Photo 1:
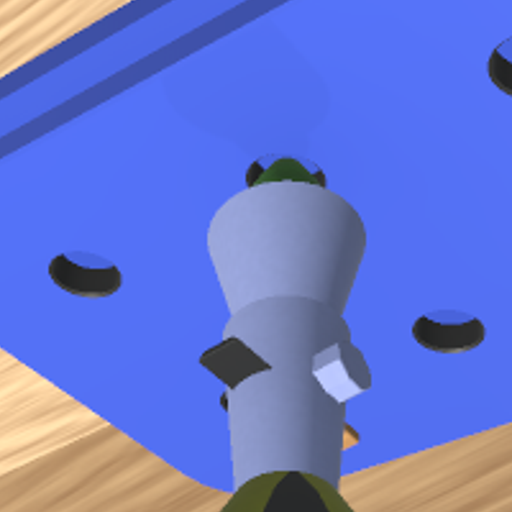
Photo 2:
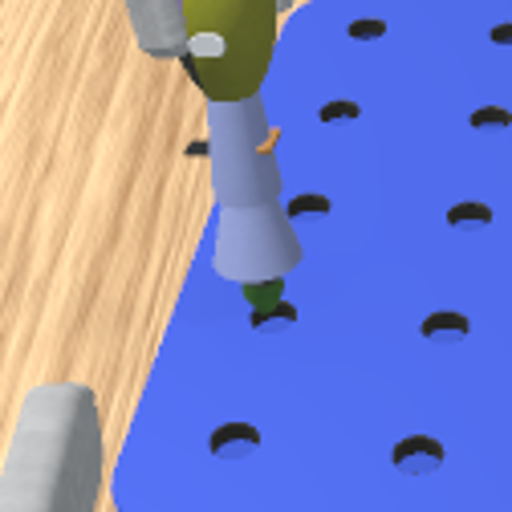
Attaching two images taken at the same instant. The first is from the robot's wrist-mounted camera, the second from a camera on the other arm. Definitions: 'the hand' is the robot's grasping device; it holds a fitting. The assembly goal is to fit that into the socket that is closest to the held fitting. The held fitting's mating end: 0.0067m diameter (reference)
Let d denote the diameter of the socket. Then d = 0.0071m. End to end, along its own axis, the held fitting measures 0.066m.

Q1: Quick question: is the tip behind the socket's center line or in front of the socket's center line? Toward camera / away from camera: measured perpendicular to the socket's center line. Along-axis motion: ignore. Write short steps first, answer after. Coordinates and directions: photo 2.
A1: Photo 2: tip at [266, 308], socket at [273, 316]
Photo 1: tip at [286, 171], socket at [286, 181]
Let g be the gap along the axis, d the offset away from photo 2's camera, and s the offset to the right in photo 2
s ≈ -0.9 mm
In photo 2 it looks 1.4 mm out along the axis: 0.74 g + 0.68 d = 1.4
In photo 1 it looks -1.0 mm out along the axis: 0.75 g - 0.59 d + 0.3 s = -1.0
Solving: g = 0.3 mm, d = 1.7 mm
Final answer: behind

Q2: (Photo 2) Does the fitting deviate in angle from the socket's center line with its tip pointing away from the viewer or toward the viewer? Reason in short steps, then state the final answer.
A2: If it were straight, the fitting would be seen about 48° from end-on
It's seen about 57° from end-on
Its tail end leans 57 - 48 = 9° away from the viewer, so its tip points toward the viewer
Final answer: toward
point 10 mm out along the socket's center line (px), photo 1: [275, 264]
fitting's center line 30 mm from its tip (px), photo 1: [286, 414]
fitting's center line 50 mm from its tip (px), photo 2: [222, 23]
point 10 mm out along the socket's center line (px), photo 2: [265, 269]
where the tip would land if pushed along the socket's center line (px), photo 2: [266, 310]
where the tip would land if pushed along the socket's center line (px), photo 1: [287, 167]

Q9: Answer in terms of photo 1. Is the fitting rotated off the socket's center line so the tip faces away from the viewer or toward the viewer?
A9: away

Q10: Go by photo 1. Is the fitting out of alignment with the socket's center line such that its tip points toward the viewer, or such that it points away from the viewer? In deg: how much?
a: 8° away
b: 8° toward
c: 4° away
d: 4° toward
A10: a
